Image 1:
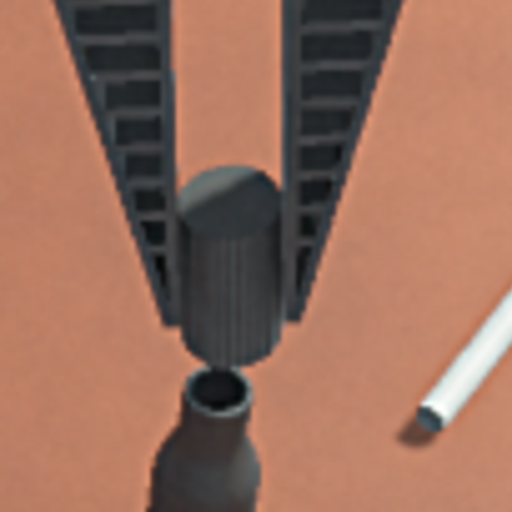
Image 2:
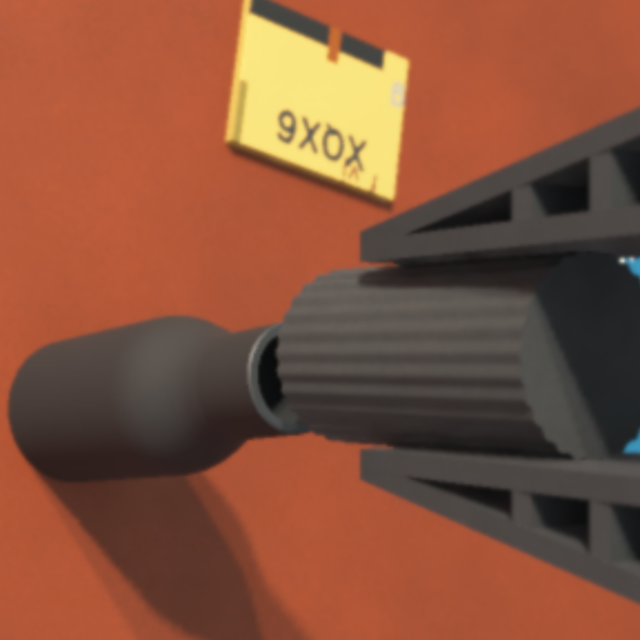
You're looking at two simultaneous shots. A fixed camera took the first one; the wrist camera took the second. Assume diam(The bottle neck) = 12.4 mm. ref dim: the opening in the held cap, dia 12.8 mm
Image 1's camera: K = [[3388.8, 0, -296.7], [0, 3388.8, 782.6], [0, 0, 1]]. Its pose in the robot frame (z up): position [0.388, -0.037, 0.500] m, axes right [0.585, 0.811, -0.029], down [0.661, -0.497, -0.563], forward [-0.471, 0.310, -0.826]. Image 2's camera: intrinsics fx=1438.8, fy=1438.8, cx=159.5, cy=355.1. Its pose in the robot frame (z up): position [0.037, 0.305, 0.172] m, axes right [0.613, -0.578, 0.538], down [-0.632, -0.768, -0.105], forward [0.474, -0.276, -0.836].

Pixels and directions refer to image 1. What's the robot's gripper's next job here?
Swing the held cap's back end 6 deg to the right, pivoting on its leading end. Shift the held cap 0.8 mm to the left and 2.9 mm toward the viewer. Then guide it straight on.

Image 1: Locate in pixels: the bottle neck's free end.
(218, 389)

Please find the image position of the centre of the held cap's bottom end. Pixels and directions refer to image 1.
(231, 331)

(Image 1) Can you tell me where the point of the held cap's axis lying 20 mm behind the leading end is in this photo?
(230, 250)

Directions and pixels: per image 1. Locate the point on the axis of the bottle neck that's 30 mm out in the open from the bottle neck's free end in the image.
(235, 270)

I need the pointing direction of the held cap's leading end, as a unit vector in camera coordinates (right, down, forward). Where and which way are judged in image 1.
[0.13, 0.57, 0.81]

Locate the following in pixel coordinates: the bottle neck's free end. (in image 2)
(295, 377)

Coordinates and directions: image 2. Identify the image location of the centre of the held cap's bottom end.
(345, 355)

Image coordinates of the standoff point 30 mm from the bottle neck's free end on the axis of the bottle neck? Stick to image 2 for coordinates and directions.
(500, 347)

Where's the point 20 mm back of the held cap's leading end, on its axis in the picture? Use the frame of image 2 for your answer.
(491, 355)

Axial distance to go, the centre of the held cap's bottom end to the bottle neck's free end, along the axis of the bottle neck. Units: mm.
11.8 mm

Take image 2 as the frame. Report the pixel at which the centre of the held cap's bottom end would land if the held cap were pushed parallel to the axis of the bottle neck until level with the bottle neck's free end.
(273, 367)

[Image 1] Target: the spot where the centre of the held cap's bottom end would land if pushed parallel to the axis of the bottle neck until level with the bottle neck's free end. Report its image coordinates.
(224, 377)

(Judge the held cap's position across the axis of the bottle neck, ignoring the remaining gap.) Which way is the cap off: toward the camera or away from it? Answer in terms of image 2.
Toward the camera, 2.6 mm.

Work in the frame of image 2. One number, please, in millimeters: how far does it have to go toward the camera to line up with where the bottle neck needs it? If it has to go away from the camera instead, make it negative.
-2.6 mm

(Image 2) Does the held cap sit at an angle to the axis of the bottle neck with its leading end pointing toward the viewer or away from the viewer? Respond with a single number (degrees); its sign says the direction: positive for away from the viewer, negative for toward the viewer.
1
